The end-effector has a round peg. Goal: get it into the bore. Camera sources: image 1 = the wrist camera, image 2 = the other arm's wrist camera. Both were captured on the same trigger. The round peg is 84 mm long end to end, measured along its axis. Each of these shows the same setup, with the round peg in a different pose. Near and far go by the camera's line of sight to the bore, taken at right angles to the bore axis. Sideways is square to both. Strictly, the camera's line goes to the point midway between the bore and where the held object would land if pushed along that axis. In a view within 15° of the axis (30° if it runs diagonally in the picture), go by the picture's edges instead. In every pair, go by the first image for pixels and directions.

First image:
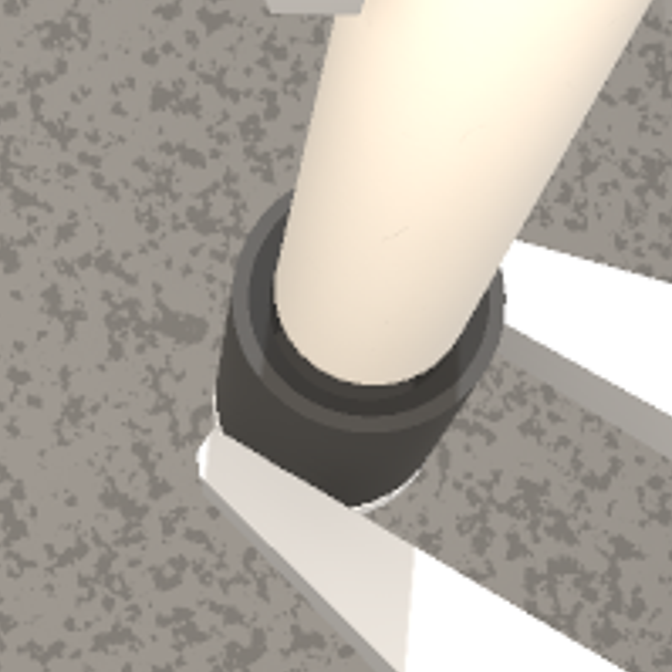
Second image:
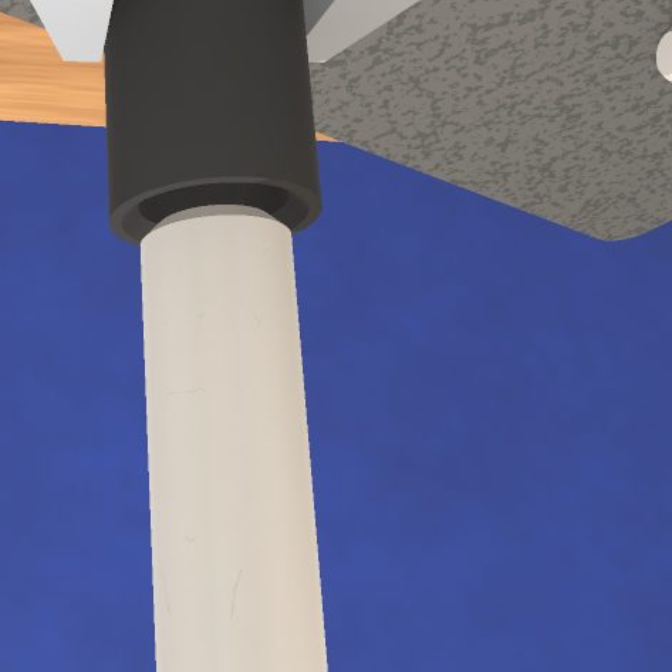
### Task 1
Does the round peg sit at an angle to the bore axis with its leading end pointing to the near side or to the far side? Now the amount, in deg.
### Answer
0 degrees

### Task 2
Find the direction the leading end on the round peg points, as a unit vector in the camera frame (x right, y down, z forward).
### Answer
[0.00, 0.13, 0.99]

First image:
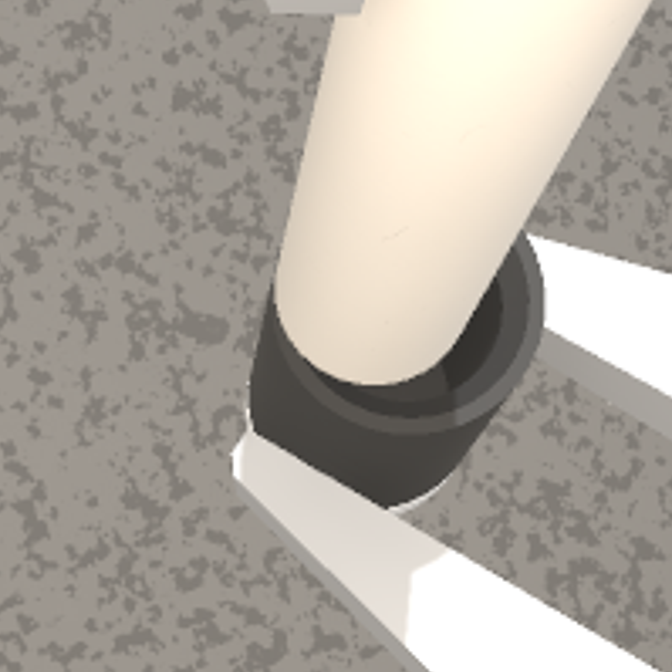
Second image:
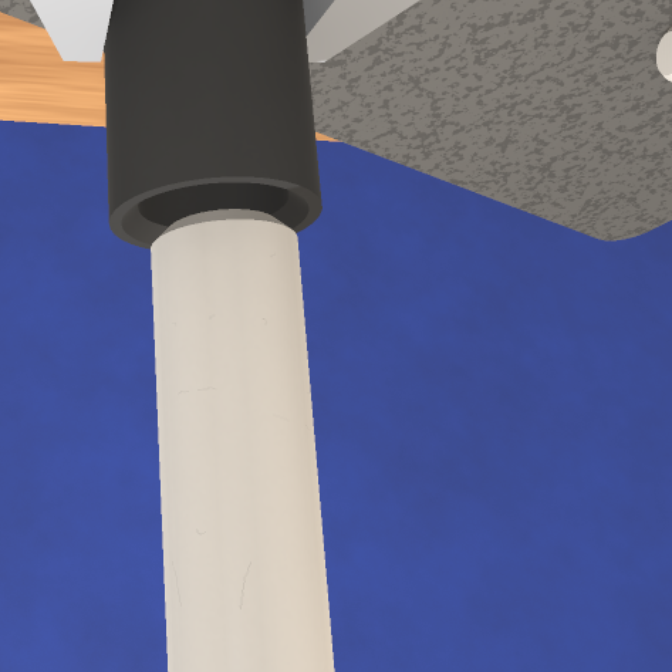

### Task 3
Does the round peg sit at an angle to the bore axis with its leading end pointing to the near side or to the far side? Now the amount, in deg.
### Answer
0 degrees

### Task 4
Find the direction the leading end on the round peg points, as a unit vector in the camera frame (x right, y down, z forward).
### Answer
[0.00, 0.13, 0.99]

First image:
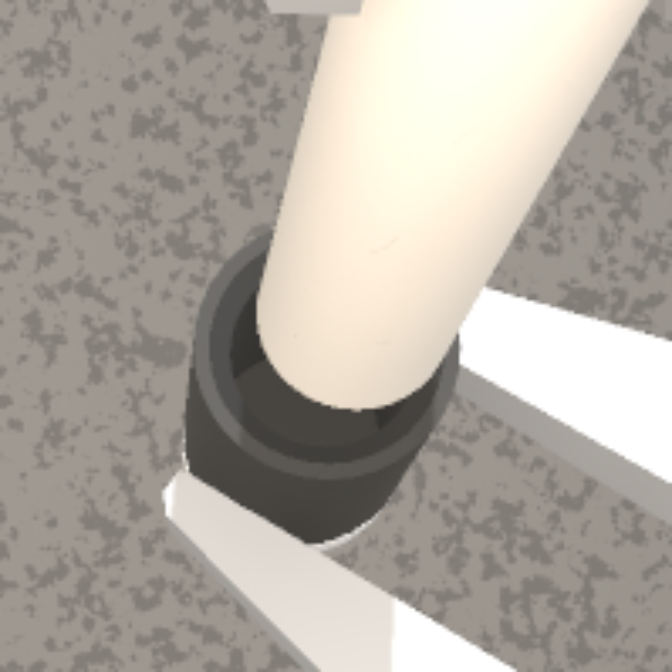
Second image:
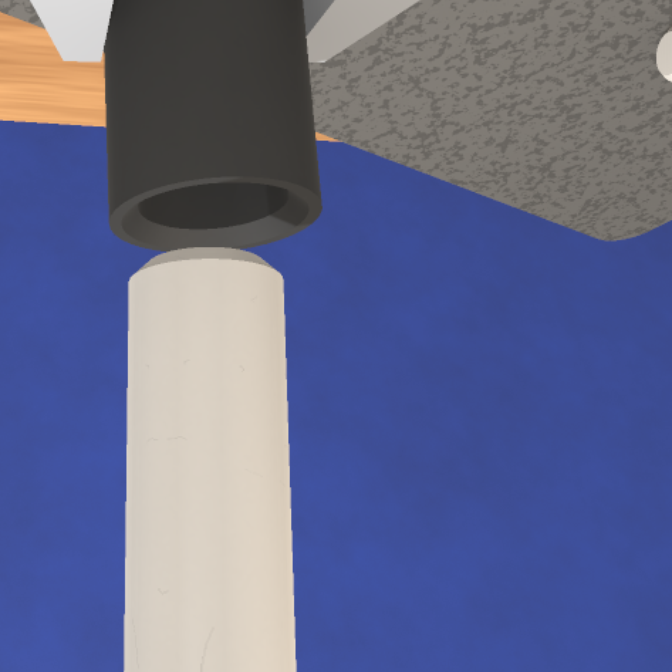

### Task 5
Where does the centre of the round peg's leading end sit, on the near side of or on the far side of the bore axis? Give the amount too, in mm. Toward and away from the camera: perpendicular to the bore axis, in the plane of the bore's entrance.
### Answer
far side, 1 mm

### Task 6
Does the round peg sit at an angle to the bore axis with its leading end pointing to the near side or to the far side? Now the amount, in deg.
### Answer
near side, 2 degrees

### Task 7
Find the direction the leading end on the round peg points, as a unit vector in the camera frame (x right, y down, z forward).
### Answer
[-0.02, 0.17, 0.99]

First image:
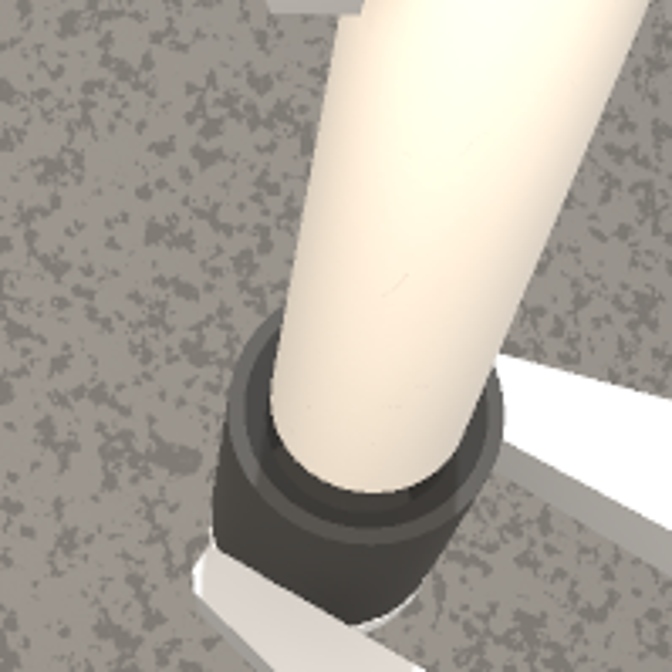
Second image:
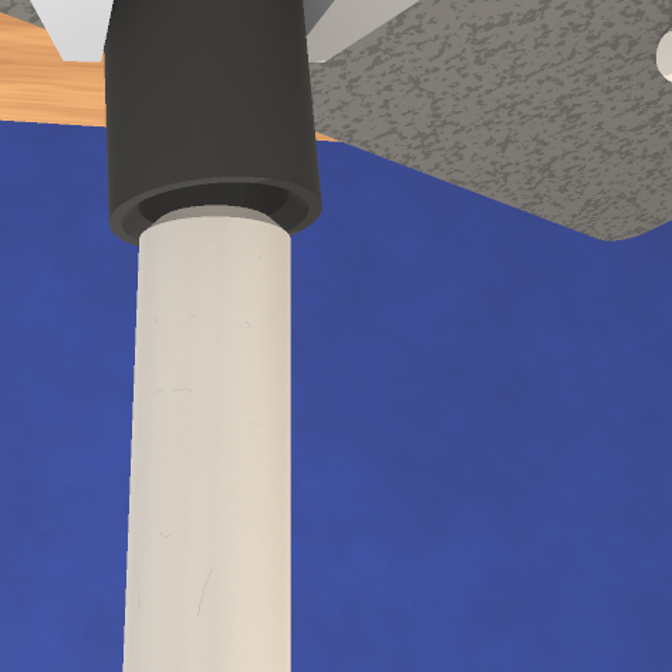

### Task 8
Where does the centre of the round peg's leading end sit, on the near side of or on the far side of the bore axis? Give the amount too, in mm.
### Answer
0 mm

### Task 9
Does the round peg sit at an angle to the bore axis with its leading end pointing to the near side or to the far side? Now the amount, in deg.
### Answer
near side, 4 degrees

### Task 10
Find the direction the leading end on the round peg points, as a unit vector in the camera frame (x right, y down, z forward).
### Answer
[-0.01, 0.28, 0.96]

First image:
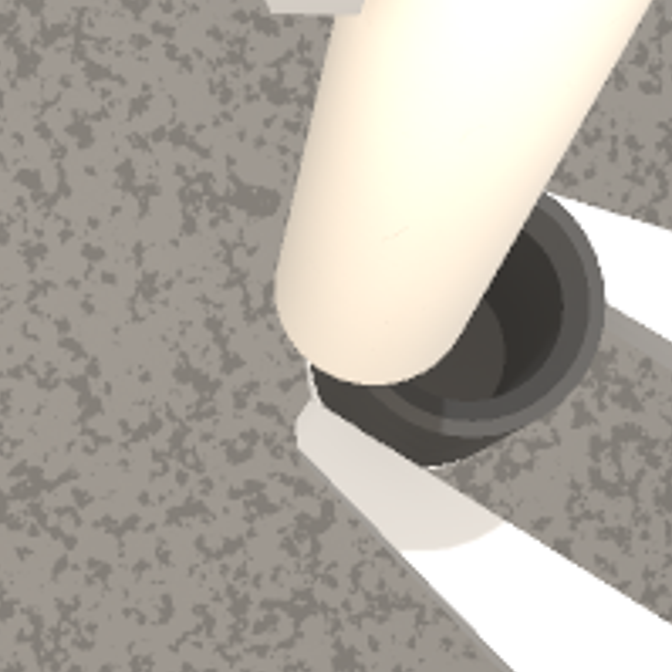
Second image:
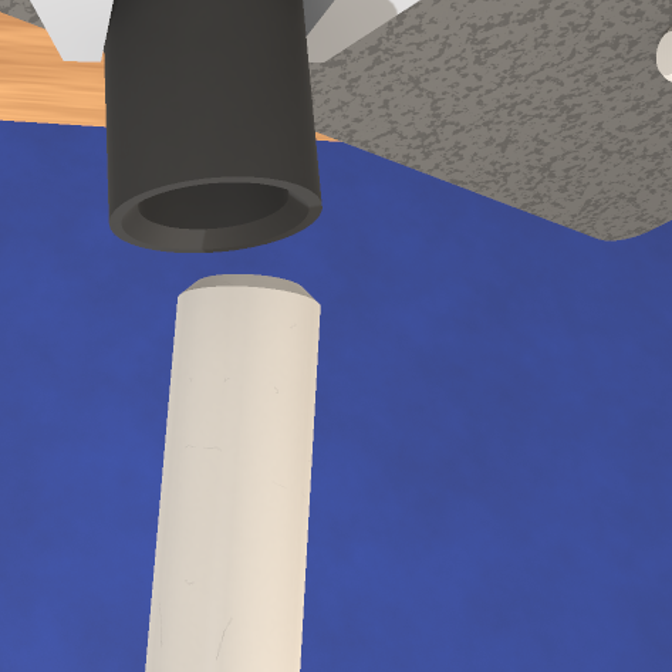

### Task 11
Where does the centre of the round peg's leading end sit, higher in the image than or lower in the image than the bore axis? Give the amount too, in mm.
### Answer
0 mm

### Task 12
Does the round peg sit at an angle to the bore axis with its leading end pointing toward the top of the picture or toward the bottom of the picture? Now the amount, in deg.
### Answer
down, 8 degrees

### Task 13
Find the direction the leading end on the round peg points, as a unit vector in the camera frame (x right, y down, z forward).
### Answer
[0.00, 0.13, 0.99]

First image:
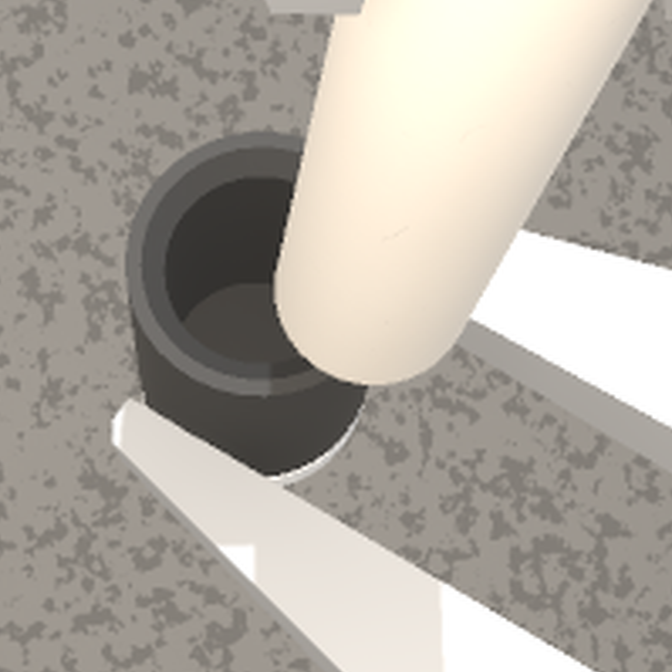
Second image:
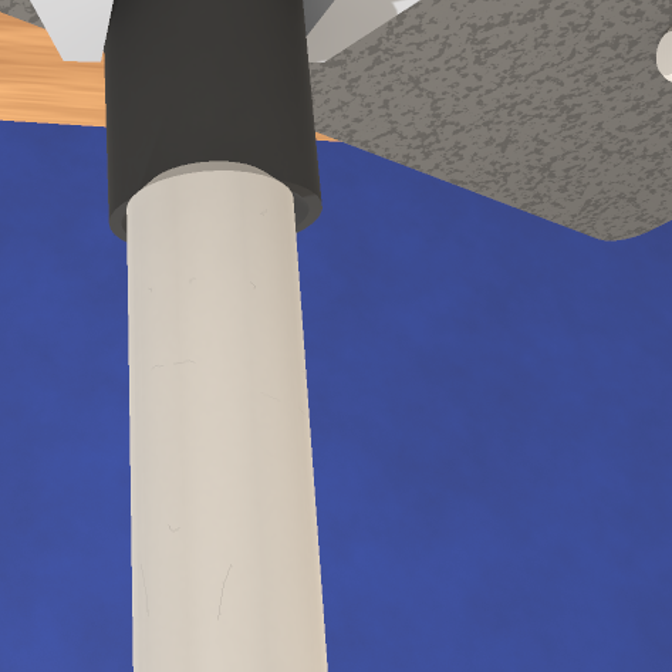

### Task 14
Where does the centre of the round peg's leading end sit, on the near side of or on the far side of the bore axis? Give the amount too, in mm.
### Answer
near side, 2 mm

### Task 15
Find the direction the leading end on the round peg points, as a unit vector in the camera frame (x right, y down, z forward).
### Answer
[0.00, 0.13, 0.99]
